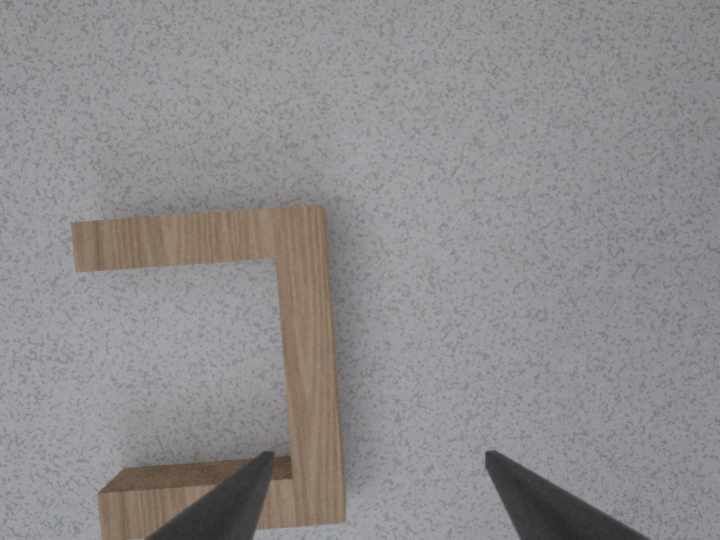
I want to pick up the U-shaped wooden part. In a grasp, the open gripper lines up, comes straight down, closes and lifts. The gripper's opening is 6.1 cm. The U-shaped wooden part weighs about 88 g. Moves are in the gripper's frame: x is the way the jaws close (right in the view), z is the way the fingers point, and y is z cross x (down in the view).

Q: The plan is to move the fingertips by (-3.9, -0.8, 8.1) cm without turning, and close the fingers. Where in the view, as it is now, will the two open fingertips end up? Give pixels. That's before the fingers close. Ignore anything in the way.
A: (220, 362) and (352, 362)

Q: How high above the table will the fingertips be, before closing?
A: 0.4 cm

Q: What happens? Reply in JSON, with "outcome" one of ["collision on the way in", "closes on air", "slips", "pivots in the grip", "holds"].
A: {"outcome": "holds"}
